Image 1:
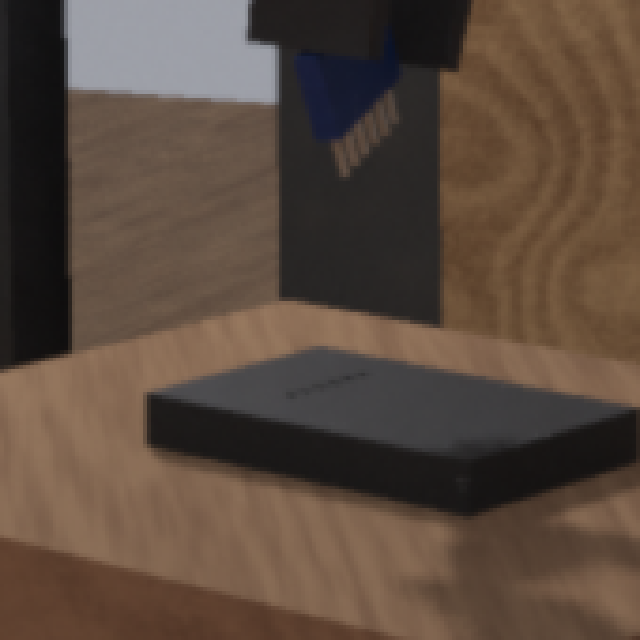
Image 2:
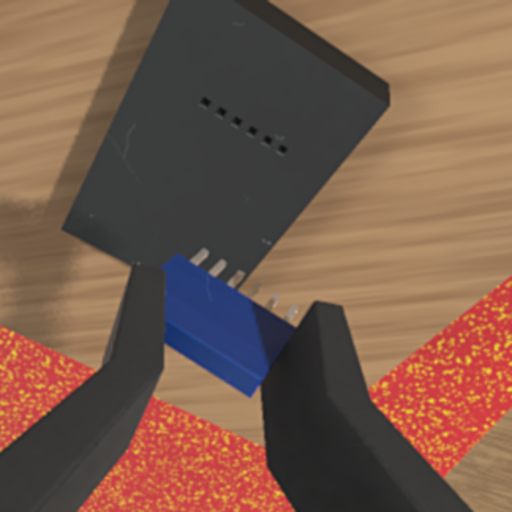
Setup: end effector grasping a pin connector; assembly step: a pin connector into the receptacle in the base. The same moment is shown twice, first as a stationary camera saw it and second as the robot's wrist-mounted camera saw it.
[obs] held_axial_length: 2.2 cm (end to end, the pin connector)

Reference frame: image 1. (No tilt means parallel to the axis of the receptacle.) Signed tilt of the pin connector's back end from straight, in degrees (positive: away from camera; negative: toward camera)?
-15°
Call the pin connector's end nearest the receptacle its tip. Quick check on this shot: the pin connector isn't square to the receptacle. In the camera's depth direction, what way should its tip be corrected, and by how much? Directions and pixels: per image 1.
Toward the camera, 15°
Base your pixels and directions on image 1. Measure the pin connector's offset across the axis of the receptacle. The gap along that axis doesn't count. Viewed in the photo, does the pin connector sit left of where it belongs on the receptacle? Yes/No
No
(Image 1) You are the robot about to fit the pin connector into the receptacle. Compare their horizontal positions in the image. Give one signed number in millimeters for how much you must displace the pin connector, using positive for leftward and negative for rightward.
+7 mm
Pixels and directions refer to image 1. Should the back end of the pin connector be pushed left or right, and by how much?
Right, 14°
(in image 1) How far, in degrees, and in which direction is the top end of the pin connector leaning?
14° to the left
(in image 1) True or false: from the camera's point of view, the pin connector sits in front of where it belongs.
False
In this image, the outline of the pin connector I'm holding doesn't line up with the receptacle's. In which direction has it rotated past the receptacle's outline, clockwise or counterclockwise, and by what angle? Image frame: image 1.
Counterclockwise, 11°.
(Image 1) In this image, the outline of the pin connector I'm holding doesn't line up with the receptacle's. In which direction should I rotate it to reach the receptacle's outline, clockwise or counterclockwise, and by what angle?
Clockwise, 11°.
